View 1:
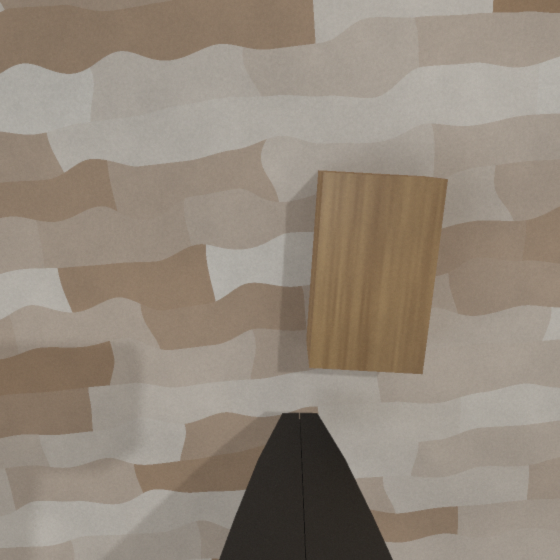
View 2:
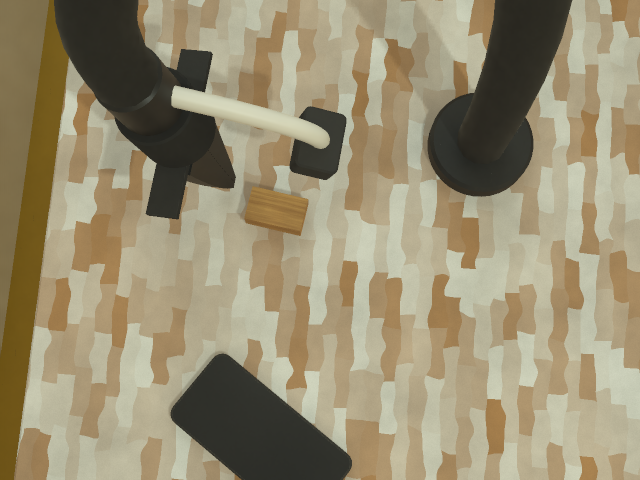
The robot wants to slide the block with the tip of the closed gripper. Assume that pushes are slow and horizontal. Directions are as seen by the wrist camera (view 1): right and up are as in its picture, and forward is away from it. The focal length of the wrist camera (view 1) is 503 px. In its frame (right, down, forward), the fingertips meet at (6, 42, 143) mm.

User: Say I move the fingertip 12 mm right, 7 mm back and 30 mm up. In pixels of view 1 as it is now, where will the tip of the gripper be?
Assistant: (345, 323)

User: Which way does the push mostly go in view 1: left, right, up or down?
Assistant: up

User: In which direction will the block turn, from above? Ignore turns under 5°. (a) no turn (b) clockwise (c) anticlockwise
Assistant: a
